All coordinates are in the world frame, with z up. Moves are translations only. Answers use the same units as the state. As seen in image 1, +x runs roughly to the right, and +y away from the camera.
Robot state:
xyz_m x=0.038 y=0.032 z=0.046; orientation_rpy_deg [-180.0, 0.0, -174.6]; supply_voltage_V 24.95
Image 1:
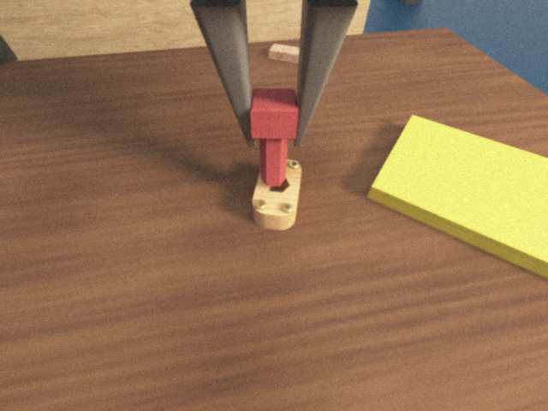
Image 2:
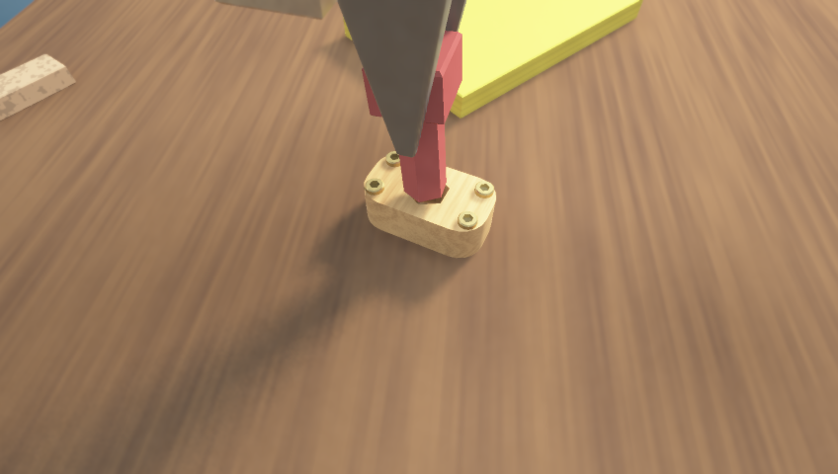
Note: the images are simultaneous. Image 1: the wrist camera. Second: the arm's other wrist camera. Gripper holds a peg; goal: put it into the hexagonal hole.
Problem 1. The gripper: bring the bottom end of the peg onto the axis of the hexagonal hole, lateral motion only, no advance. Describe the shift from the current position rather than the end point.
x=0.003 y=0.000 z=0.000
